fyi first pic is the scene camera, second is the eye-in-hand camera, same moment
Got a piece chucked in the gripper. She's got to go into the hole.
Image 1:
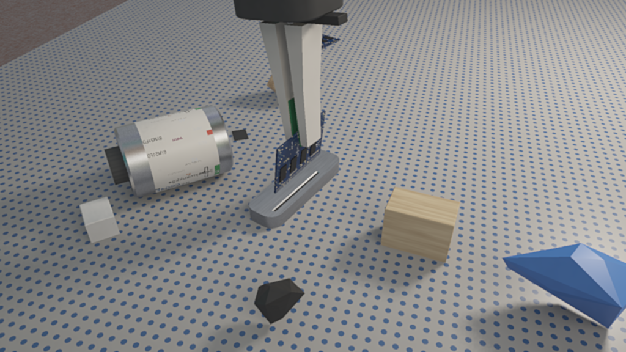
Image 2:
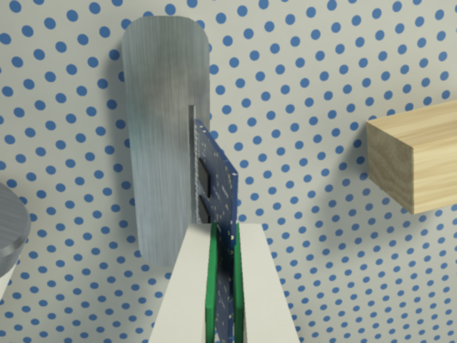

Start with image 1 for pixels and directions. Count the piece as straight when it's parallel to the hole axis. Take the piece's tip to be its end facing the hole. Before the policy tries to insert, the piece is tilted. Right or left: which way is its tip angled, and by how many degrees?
Left, 5.1 degrees
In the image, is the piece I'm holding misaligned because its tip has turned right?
No
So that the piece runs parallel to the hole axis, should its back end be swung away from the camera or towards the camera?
Away
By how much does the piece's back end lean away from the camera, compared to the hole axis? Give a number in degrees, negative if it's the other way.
-7.0
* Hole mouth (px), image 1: (297, 190)
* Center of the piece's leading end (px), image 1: (298, 172)
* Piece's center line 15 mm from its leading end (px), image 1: (299, 159)
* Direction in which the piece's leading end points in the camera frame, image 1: [-0.09, 0.72, 0.69]
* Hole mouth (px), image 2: (192, 182)
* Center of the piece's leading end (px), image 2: (197, 200)
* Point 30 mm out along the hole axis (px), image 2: (196, 216)
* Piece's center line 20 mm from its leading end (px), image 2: (210, 228)
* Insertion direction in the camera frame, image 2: [-0.13, -0.37, 0.92]
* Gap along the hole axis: 19.2 mm
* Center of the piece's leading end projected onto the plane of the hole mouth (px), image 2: (195, 180)
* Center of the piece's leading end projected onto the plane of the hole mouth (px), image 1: (298, 190)
